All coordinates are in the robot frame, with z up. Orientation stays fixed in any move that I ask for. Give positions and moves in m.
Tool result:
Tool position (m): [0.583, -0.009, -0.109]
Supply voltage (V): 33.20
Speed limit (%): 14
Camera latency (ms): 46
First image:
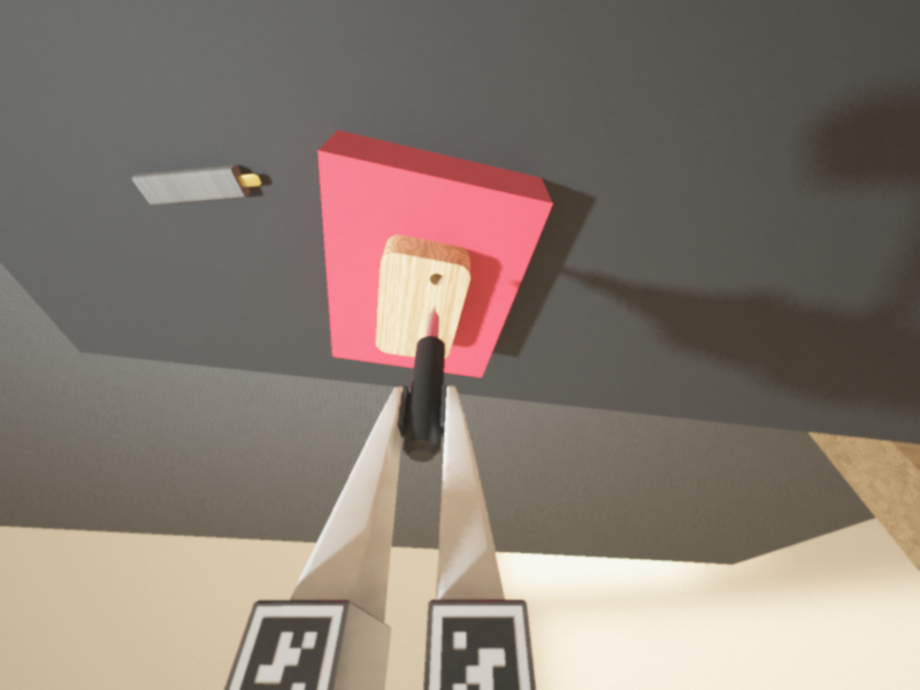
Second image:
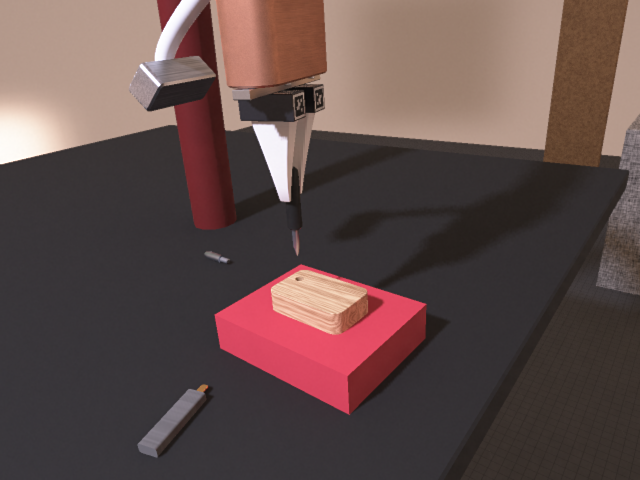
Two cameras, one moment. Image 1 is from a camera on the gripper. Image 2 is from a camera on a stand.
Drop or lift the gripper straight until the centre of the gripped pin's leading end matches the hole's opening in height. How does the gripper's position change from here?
[0.000, 0.000, -0.020]
